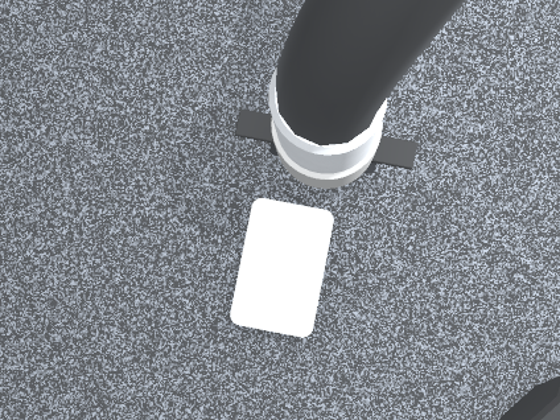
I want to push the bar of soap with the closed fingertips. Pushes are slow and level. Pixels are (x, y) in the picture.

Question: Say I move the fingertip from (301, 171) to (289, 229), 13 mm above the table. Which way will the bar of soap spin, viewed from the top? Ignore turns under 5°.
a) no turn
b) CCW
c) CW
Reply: a

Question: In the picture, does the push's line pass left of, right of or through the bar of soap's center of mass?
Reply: Through it

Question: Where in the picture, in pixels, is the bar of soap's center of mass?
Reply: (283, 267)

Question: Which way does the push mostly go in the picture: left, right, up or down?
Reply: down
